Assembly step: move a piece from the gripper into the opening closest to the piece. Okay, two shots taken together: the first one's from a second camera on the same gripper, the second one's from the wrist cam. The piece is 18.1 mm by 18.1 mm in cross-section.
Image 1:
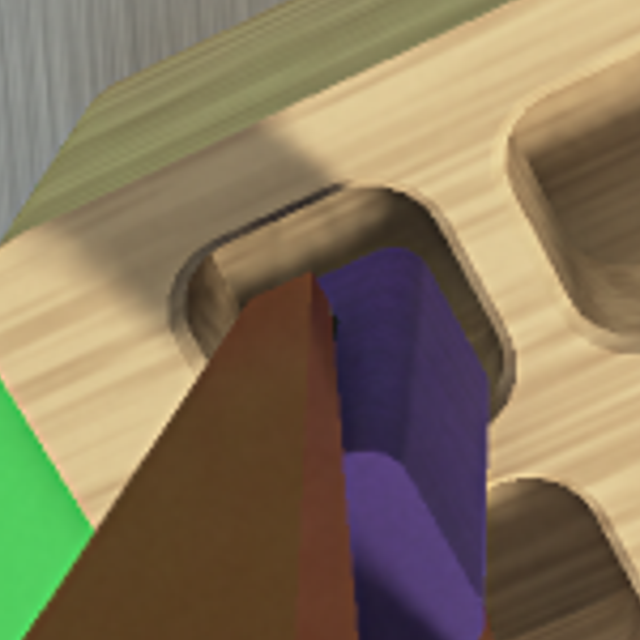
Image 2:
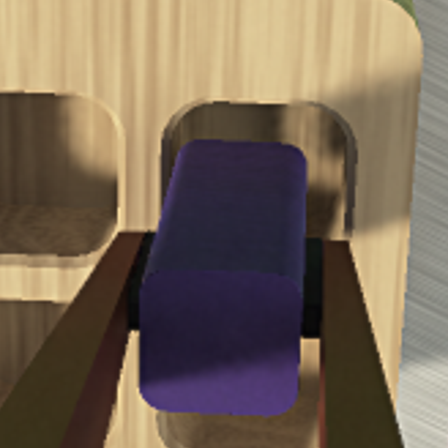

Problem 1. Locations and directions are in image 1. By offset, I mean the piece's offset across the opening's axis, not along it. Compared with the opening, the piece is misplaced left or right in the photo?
Right

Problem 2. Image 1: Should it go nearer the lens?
Yes
